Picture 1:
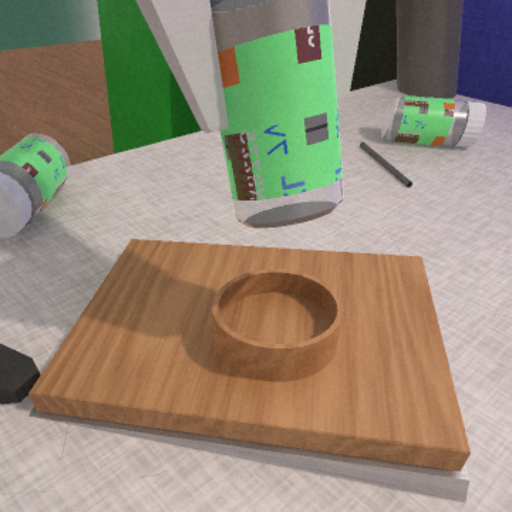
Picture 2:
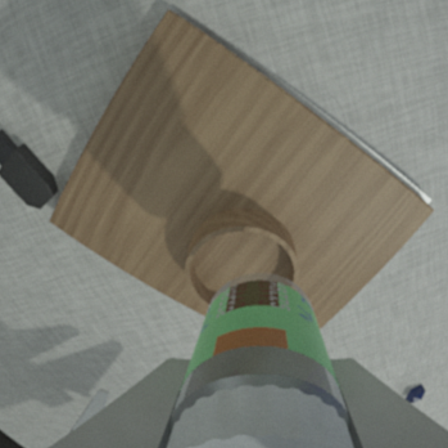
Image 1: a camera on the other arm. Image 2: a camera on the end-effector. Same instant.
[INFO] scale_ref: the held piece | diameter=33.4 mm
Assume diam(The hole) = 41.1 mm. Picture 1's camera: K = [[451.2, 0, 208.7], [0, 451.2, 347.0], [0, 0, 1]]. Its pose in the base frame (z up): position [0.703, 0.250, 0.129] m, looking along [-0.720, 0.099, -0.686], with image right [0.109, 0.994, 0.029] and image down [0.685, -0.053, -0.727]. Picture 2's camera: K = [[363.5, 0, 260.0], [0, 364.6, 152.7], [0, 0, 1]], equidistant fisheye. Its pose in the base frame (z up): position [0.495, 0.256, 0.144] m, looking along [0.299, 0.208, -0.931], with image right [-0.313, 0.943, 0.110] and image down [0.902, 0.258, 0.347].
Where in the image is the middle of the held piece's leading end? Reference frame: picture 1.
[289, 213]
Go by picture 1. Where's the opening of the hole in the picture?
[276, 304]
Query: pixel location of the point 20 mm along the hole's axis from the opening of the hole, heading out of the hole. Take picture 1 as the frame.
[280, 254]
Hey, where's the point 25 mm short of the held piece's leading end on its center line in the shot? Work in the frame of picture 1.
[278, 127]
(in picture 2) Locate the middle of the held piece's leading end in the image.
[260, 319]
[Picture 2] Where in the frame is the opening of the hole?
[242, 276]
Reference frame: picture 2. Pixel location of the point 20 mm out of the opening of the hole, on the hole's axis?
[242, 310]
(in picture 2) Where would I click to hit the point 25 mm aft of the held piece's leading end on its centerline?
[260, 361]
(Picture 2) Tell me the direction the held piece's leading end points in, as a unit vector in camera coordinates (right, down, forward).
[0.00, 0.00, 1.00]
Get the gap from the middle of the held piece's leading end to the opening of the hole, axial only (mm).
30.3
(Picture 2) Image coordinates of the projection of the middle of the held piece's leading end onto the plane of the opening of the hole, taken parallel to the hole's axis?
[257, 265]
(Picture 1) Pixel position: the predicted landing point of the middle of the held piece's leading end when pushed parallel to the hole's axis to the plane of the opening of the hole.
[283, 292]
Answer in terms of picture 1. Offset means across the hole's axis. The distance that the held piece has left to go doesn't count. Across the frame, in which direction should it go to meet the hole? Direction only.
left
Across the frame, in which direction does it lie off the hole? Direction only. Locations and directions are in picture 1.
right
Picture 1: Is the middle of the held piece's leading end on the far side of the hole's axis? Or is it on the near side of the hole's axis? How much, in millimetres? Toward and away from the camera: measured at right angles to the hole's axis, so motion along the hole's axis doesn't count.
7.4 mm to the far side
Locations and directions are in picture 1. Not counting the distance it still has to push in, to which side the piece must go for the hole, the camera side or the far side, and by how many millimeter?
To the camera side, 7.4 mm.
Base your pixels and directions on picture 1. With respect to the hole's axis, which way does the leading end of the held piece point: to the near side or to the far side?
Near side
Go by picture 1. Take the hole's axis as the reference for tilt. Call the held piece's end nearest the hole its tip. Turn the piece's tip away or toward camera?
away
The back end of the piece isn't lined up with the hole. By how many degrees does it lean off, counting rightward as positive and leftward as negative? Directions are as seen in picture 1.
-12°
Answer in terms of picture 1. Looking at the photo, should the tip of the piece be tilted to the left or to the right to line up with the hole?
To the left.
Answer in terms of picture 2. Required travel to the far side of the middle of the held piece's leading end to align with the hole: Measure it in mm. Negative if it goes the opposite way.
4.9
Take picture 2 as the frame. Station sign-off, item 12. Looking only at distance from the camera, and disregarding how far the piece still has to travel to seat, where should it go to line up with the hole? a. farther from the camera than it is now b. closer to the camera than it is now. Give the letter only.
a
